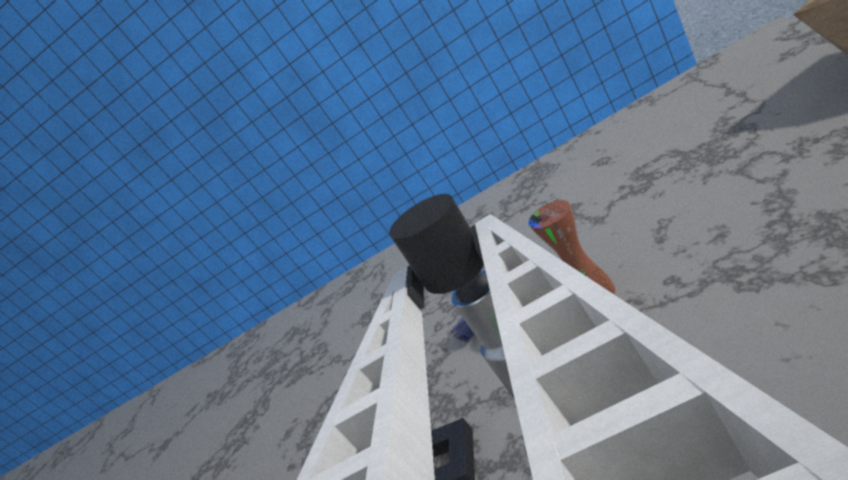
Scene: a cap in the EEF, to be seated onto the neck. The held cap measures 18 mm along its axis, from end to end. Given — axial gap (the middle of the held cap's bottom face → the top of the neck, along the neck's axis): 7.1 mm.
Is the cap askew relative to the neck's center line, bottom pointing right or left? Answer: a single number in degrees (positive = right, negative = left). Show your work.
Bottom at (455, 270)
10 mm back along its center line: (437, 241)
If it were straight, that would be at (435, 242)
The difference has a component of 1.8 px right
At about 3.91 px/mm, that's 1.8 / 3.91 = 0.5 mm
Its rear end leans asin(0.5 / 10) = 3° that way, so its bottom points left
Final answer: -3

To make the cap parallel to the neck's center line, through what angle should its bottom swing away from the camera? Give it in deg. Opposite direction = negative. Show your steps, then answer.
Bottom at (455, 270)
10 mm back along its center line: (437, 241)
If it were straight, that would be at (435, 242)
The difference has a component of 0.3 px closer to the camera
At about 1.53 px/mm, that's 0.3 / 1.53 = 0.2 mm
Its rear end leans asin(0.2 / 10) = 1° that way, so its bottom points farther from the camera
Final answer: -1

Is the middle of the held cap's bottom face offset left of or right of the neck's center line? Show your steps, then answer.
Bottom at (455, 270), neck at (473, 287)
Gap along the axis ≈ 7.1 mm
Pushed straight on, it lands at (469, 290)
Its miss has a component of 5.0 px left
Scale that way ≈ 3.72 px/mm
Offset = 5.0 / 3.72 = 1.3 mm
Final answer: Left
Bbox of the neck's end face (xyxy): [450, 269, 496, 306]
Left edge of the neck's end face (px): (451, 302)
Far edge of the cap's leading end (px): (446, 258)
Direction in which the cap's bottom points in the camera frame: [0.50, 0.77, 0.39]
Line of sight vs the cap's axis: 62°
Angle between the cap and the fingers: 89°
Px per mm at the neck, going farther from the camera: 1.9
